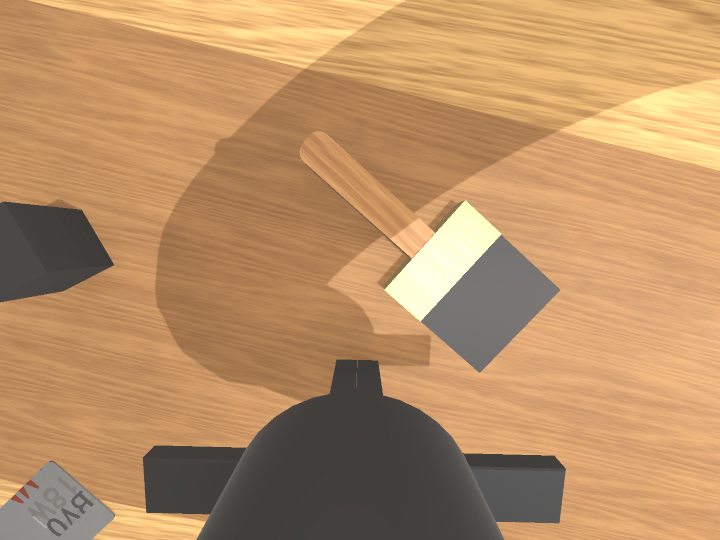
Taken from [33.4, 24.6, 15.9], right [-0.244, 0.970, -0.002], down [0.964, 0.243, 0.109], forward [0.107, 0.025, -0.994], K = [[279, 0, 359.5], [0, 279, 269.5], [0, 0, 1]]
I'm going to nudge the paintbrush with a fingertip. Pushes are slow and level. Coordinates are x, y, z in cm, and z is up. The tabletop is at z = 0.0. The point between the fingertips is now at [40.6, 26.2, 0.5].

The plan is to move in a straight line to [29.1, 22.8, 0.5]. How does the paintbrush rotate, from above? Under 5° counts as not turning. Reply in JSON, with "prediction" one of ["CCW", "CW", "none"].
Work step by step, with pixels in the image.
The push goes from [357, 368] to [346, 152].
In the image, it goes mostly up.
The center of mass is at [436, 259].
The push's line passes left of the center of mass.
Pushing up, left of the center of mass, turns it clockwise.
Answer: {"prediction": "CW"}

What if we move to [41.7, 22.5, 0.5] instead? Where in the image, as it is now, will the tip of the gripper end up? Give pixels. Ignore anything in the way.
[289, 369]

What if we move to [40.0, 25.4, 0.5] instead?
[345, 355]
